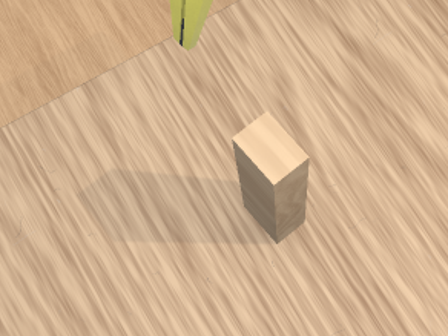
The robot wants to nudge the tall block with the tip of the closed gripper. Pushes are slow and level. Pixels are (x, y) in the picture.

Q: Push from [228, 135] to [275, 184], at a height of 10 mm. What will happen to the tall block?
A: It slides, and turns clockwise by about 20° (seen from above).
